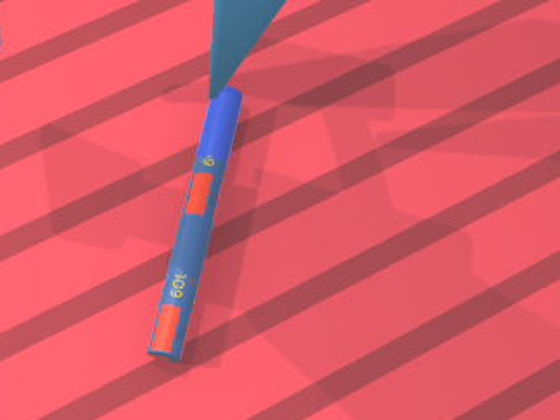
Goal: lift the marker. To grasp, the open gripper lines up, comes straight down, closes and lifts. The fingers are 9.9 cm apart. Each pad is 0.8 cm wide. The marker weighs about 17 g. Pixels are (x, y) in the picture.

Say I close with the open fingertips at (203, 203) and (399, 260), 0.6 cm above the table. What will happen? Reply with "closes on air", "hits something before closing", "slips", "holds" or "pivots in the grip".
hits something before closing
